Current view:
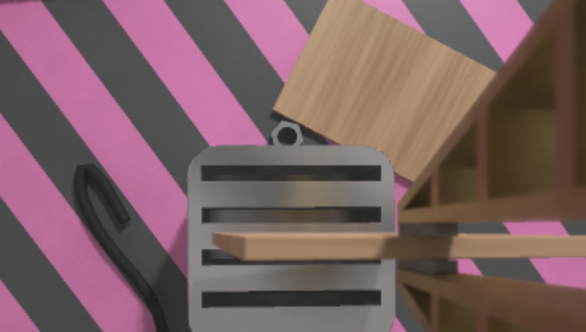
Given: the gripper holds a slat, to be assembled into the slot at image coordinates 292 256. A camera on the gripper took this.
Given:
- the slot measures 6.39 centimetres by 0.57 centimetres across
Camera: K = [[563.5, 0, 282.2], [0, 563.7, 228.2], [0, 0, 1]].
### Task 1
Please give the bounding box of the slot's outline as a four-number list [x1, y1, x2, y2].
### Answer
[201, 248, 381, 265]
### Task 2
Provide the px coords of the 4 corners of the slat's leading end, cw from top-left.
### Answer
(212, 232), (393, 232), (393, 243), (212, 244)
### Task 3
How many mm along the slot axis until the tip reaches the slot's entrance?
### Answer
Unclear when looking along the axis: probably 6 to 27 mm. A side view would help.
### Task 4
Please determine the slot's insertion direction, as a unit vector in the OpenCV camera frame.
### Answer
[-0.05, -0.01, 1.00]
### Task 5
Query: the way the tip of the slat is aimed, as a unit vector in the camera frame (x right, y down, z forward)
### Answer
[-0.18, 0.00, 0.98]
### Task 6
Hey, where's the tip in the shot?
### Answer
(305, 238)
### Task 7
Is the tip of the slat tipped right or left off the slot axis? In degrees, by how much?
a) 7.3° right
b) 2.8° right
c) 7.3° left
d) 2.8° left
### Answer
c
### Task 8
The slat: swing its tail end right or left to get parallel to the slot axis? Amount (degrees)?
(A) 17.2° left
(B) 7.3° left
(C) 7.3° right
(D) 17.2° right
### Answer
B
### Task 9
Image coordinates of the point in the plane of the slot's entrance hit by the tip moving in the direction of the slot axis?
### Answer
(302, 237)
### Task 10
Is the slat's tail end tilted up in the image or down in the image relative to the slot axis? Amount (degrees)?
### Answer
Up, 0.6°
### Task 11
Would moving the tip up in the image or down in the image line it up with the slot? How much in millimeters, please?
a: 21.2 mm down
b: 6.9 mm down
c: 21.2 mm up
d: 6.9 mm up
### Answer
b
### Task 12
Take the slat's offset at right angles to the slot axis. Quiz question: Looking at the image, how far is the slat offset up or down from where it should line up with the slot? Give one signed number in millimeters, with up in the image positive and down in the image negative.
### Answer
+6.9 mm
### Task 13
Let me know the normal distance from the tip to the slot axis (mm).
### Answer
7.8 mm
